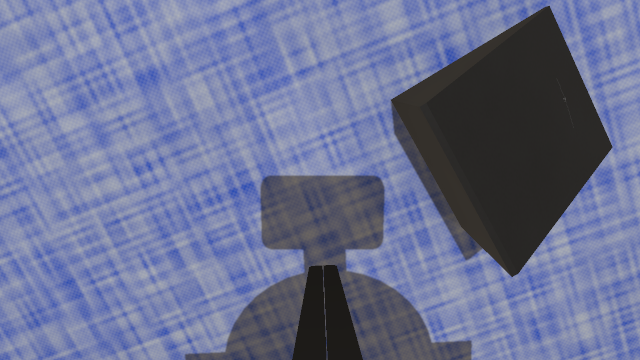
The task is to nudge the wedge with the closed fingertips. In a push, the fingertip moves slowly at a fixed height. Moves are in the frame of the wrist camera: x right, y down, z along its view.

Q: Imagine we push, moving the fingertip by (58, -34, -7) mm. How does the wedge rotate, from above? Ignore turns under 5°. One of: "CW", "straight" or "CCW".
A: straight

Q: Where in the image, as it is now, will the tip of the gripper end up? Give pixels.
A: (525, 156)

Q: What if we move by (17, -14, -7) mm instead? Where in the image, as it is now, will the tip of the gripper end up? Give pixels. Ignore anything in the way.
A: (380, 226)

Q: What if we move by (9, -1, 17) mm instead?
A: (350, 258)
